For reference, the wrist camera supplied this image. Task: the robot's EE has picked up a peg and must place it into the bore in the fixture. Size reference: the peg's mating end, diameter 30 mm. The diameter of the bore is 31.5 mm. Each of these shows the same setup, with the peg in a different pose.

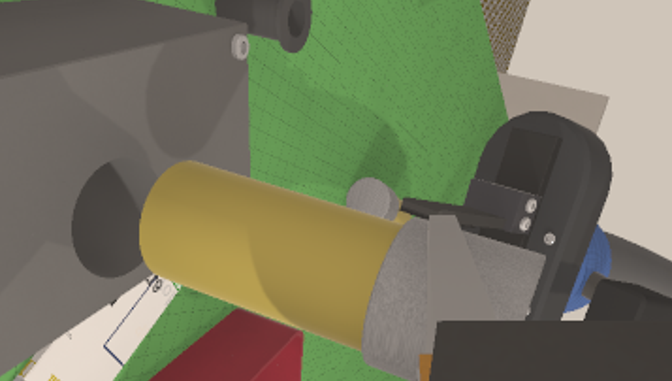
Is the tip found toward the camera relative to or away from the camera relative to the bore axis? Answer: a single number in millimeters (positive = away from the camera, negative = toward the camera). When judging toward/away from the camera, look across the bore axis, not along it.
0.8
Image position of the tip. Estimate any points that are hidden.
[182, 221]
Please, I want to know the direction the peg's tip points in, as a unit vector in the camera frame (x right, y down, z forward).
[-0.91, -0.32, 0.25]

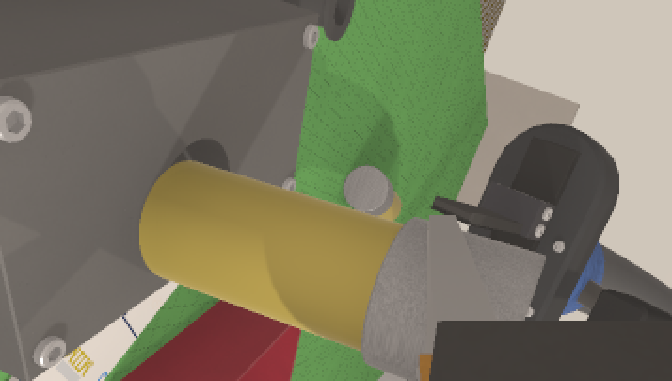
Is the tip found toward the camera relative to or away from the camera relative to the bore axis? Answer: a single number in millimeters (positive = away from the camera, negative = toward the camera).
-4.9
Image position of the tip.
[182, 221]
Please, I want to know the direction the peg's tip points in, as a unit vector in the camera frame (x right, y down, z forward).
[-0.91, -0.32, 0.25]

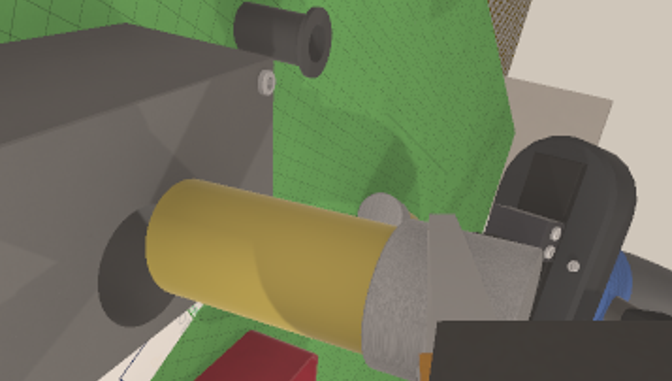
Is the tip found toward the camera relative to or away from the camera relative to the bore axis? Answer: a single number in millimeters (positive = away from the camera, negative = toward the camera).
7.2
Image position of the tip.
[188, 237]
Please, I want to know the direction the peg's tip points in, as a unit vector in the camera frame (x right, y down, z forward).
[-0.91, -0.27, 0.31]
